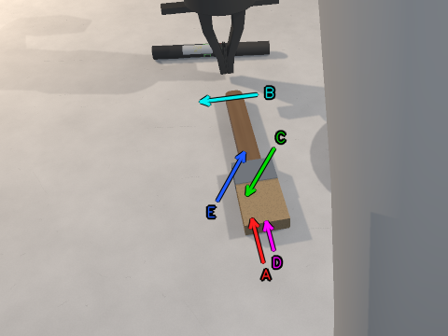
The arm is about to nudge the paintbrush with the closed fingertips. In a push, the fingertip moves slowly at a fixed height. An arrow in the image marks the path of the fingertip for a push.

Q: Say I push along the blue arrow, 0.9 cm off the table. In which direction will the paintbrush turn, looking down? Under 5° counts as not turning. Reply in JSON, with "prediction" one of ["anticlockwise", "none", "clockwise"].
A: {"prediction": "none"}
